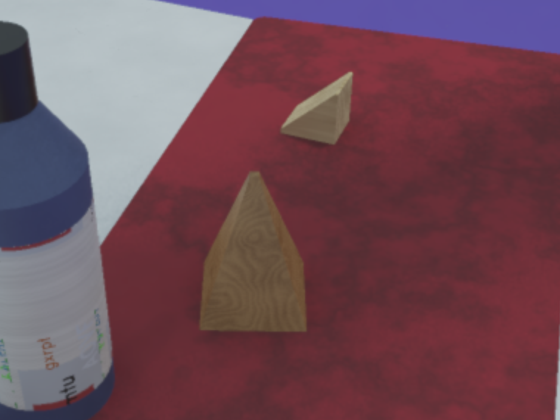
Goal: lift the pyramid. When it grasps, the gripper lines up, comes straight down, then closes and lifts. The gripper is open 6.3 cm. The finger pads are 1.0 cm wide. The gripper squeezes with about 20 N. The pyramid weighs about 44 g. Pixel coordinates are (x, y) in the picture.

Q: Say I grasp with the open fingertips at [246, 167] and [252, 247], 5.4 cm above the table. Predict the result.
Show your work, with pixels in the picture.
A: Way in: clear.
The fingers overlap it by 2.0 cm from their tips.
Width at the pads: 1.7 cm
Once gripped, the pads press on it about 20° from head-on.
Weight: about 44 g
Center of mass: [253, 264], 0.2 cm horizontally from the middle of where it's gripped
The pads can hold that.
Answer: It's held firmly, and lifts cleanly.
